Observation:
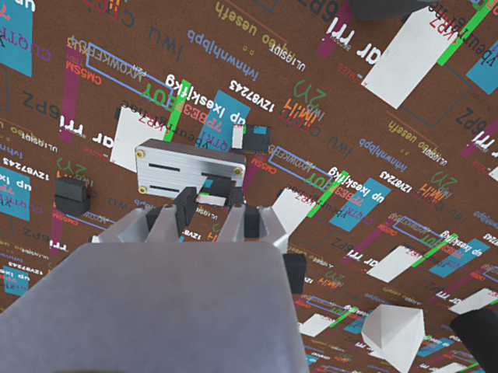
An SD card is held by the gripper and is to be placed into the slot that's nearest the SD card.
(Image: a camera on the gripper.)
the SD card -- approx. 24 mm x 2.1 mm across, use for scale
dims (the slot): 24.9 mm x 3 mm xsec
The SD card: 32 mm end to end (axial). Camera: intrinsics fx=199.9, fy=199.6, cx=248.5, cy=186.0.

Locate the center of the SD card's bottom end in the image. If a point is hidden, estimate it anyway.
(222, 179)

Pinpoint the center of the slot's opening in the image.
(216, 176)

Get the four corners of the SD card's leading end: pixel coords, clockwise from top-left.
(207, 176), (236, 180), (236, 182), (207, 178)

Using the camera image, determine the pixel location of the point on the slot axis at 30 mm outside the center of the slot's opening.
(209, 195)

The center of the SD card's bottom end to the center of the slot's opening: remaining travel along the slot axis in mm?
3.9 mm

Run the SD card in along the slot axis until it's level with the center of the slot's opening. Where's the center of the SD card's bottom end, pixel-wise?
(222, 177)

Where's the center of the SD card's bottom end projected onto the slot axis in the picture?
(215, 178)

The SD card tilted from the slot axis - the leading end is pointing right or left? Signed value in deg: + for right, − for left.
4

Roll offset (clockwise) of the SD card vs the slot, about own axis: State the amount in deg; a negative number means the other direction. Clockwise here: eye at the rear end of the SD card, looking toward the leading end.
-5

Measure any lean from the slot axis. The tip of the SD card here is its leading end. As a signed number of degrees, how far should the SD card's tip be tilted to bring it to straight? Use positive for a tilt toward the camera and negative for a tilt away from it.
-8°

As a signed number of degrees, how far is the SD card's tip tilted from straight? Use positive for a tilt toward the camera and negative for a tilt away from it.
+8°

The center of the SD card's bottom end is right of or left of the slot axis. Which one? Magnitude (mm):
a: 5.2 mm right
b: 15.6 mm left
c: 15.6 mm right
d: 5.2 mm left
a

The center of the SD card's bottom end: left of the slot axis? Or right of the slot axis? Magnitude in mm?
5.2 mm right

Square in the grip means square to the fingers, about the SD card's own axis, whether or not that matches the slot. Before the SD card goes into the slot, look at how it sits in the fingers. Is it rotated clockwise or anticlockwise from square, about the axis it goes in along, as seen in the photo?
It's rotated clockwise from square.
